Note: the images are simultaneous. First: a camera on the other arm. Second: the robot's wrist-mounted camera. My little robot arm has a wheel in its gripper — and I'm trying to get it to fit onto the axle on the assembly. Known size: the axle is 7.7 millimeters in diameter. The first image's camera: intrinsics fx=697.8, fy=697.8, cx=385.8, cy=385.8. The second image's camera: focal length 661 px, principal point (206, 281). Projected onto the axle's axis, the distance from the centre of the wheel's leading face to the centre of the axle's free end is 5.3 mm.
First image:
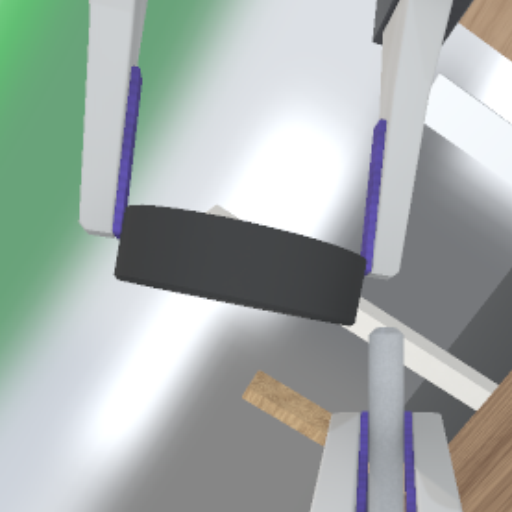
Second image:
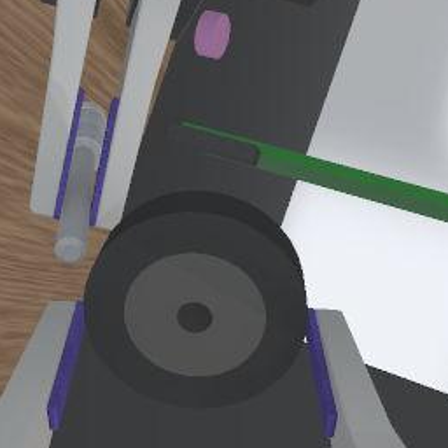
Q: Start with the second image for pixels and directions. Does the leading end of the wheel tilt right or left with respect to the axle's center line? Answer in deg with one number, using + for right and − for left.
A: 10

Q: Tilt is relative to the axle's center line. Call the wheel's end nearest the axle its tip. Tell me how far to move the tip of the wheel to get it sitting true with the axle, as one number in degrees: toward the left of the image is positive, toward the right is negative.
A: 10°

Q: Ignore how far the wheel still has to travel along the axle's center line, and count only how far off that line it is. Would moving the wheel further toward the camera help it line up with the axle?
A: Yes

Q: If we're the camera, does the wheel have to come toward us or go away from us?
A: toward us

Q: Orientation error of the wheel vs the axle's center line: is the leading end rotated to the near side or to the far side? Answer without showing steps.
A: Far side

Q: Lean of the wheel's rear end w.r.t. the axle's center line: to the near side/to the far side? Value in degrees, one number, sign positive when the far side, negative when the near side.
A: -7
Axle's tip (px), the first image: (386, 328)
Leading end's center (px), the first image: (238, 303)
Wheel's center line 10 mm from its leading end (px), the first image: (246, 258)
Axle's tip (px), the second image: (70, 253)
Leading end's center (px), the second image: (199, 288)
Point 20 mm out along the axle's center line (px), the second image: (63, 300)
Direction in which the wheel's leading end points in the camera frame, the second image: [0.07, -0.45, 0.89]
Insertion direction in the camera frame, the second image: [-0.10, -0.56, 0.83]
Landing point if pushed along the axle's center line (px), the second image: (197, 276)
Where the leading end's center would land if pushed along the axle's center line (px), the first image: (238, 328)
